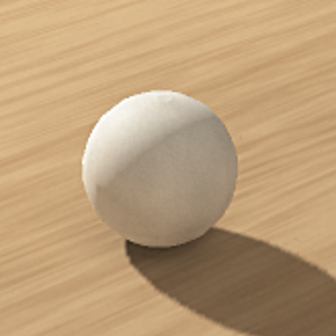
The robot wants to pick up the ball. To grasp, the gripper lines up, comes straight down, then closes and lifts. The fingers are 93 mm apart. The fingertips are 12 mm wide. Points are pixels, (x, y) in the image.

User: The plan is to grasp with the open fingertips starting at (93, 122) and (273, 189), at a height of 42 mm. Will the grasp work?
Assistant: Yes
